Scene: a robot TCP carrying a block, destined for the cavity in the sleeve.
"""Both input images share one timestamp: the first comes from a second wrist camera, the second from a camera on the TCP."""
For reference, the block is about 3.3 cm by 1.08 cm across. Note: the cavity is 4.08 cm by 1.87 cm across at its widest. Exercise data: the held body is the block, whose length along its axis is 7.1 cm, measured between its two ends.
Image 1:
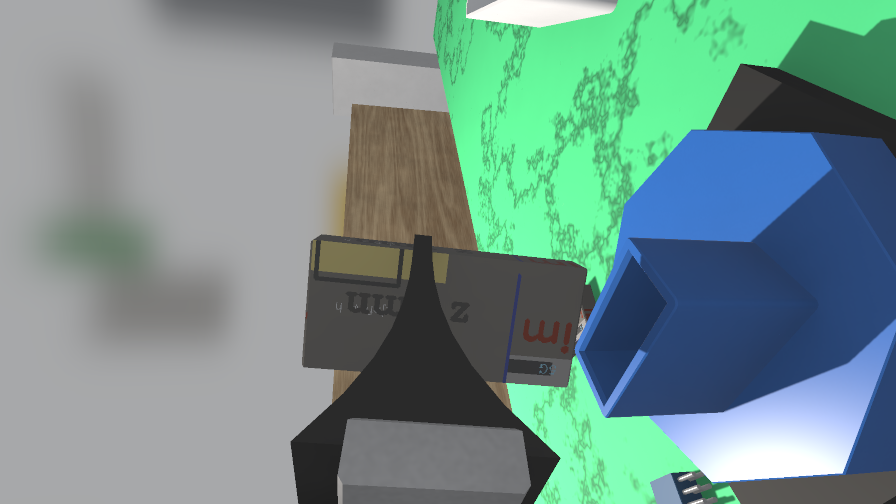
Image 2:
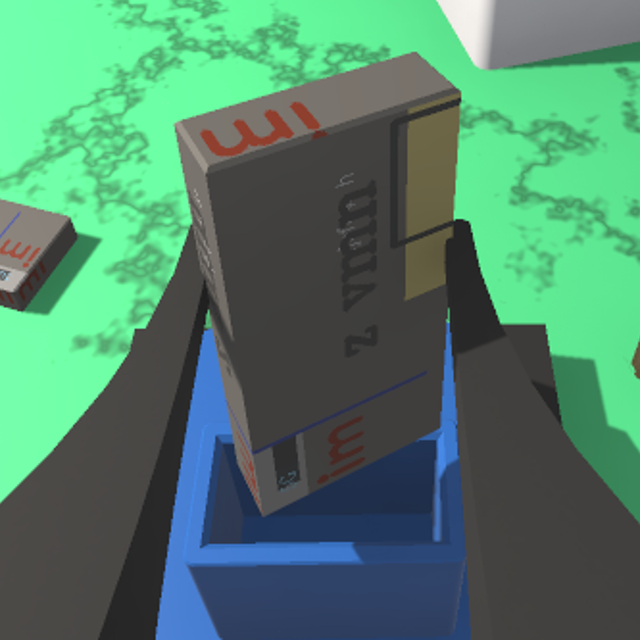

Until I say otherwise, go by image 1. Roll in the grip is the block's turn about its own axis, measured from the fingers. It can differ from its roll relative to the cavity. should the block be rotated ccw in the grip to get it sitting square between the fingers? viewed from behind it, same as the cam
no
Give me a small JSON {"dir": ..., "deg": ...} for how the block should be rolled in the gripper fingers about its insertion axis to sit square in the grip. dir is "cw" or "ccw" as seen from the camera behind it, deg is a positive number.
{"dir": "cw", "deg": 28.7}
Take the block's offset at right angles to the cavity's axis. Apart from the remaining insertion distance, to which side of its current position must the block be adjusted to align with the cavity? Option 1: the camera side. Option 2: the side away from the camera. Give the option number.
2
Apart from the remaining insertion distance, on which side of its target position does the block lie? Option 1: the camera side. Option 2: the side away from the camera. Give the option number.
1
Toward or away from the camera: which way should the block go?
Away from the camera
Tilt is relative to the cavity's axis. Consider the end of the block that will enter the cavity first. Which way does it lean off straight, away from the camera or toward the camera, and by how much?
Toward the camera, 4.4°
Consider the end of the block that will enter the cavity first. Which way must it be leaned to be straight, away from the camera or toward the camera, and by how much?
Away from the camera, 4.4°
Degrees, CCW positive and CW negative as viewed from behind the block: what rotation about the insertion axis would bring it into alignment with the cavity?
-28.7°
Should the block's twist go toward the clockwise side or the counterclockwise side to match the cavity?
clockwise
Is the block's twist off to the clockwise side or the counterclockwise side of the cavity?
counterclockwise
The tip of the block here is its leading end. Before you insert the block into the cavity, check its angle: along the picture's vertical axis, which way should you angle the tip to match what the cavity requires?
Up
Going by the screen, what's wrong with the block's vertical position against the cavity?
It's high
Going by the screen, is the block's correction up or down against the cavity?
The correction is down on the screen.
